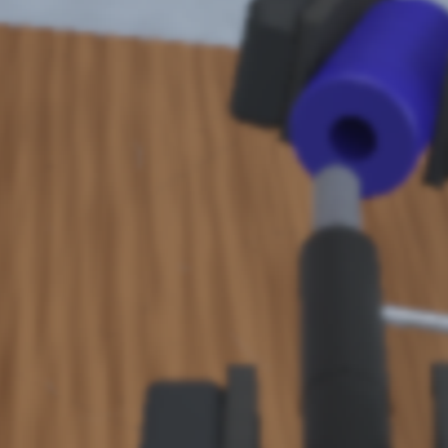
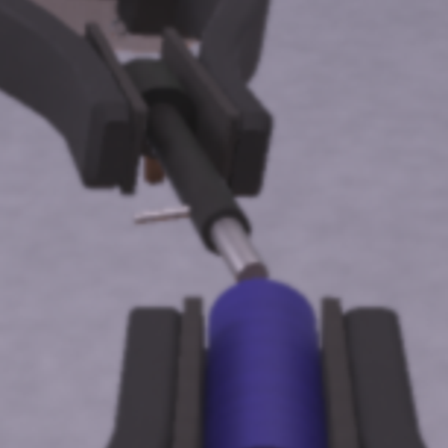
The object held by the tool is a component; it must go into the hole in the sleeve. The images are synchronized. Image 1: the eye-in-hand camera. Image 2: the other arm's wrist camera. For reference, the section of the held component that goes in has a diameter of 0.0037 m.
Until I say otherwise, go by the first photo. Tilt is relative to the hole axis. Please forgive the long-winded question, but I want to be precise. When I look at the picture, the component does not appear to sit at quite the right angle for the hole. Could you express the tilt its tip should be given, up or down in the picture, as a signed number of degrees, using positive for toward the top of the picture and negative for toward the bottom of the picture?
-8°

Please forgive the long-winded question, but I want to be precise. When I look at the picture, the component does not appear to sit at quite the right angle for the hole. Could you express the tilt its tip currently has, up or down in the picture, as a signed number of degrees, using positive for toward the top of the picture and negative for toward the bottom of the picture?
+8°

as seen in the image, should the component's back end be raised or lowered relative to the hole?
it should be raised.

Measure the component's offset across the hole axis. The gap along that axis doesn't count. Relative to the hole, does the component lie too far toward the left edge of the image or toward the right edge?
It lies too far toward the right edge.

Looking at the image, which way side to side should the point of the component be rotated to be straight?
Right

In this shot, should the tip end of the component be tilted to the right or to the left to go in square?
It should be tilted to the right.

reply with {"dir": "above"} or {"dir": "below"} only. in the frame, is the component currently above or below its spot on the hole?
{"dir": "below"}

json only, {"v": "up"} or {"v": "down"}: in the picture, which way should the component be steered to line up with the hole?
{"v": "up"}
